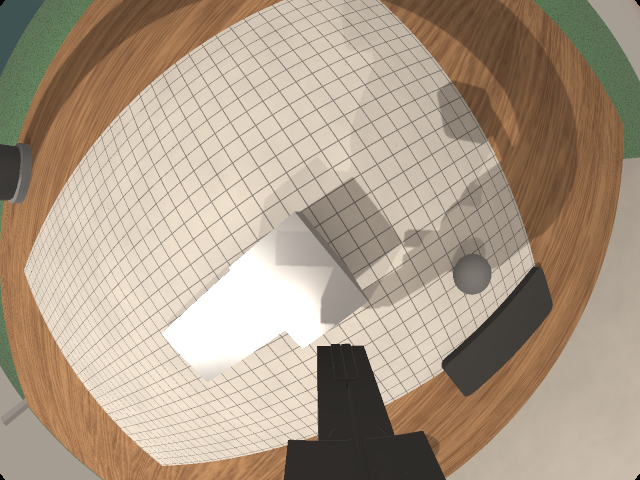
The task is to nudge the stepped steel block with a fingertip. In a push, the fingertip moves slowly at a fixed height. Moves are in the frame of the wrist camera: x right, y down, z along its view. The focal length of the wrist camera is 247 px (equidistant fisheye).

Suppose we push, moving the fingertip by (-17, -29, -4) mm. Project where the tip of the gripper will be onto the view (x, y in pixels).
(311, 310)

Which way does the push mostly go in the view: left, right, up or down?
up

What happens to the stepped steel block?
It slides, and turns counterclockwise by about 10° (seen from above).

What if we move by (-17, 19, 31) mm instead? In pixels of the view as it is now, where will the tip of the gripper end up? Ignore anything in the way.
(313, 356)

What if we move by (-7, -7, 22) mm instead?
(328, 329)
